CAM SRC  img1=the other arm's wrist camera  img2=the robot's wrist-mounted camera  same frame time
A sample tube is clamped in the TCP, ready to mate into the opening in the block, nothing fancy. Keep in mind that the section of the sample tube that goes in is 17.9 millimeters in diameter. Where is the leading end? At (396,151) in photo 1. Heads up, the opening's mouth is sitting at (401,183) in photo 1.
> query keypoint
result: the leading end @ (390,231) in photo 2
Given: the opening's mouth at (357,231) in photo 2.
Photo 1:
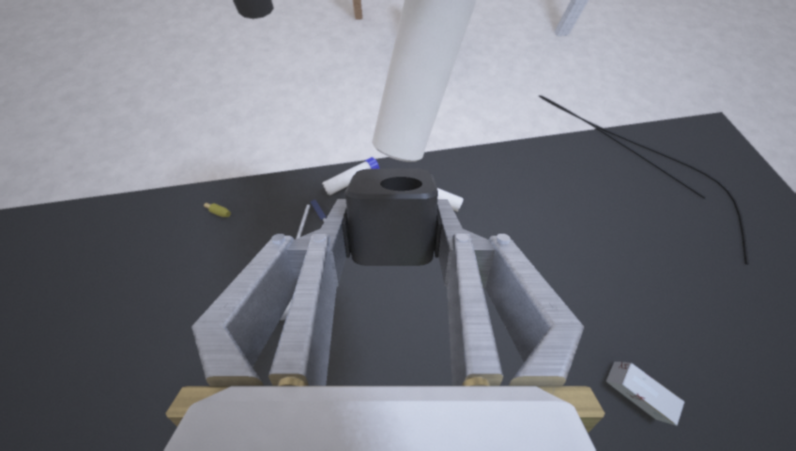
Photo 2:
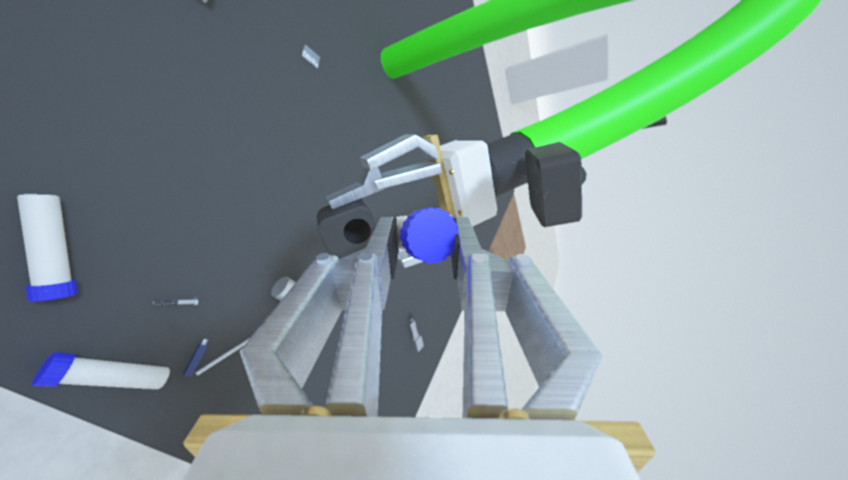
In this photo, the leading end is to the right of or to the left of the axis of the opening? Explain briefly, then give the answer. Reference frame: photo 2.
Leading end at (390,231), opening at (357,231)
Gap along the axis ≈ 18.1 mm
Pushed straight in, it lands at (383,223)
Its miss has a component of 27.1 px to the right
Scale that way ≈ 1.45 px/mm
Offset = 27.1 / 1.45 = 18.7 mm
Answer: Right

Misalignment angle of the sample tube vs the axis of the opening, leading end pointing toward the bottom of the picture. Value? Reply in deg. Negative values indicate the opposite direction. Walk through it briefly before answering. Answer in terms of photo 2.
Leading end at (390,231)
50 mm back along its center line: (414,233)
If it were straight, that would be at (416,262)
The difference has a component of 27.3 px toward the top of the picture
At about 1.9 px/mm, that's 27.3 / 1.9 = 14.4 mm
Its back end leans asin(14.4 / 50) = 17° that way, so its leading end points toward the bottom of the picture
Answer: 17

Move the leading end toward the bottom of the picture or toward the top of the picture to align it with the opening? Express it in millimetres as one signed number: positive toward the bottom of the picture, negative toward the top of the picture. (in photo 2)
3.4
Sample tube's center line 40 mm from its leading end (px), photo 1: (438,5)
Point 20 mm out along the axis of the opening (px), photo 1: (401,135)
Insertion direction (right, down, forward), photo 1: [0.00, 0.88, 0.48]
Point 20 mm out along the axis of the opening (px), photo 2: (362,241)
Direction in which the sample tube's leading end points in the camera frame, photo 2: [-0.35, -0.05, 0.94]
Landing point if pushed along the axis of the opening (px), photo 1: (396,200)

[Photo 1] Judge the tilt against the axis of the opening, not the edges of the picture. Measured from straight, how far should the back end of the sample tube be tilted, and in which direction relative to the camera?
5°, away from the camera

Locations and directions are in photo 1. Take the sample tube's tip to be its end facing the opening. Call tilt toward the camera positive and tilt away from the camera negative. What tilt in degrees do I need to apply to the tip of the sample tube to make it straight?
+5°
